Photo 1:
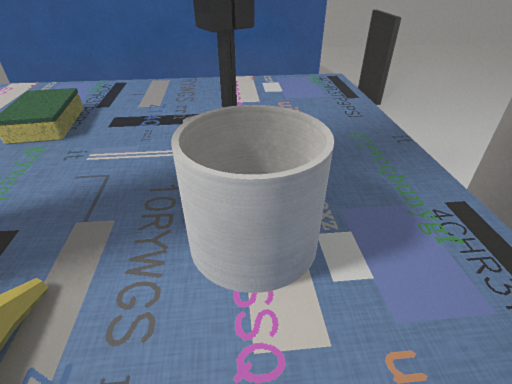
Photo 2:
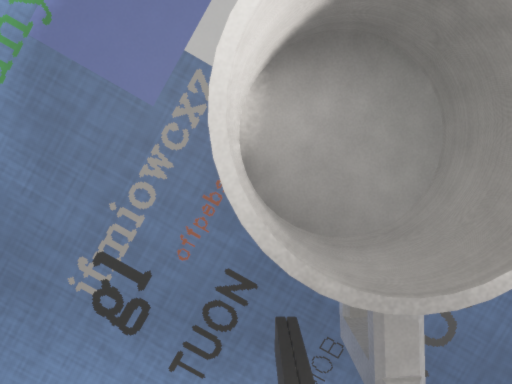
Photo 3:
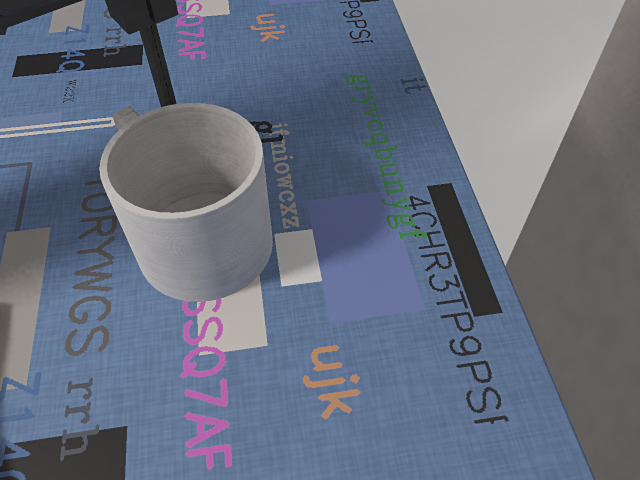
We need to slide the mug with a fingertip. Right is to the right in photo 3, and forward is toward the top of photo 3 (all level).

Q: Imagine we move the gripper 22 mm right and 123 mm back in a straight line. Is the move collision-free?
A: No
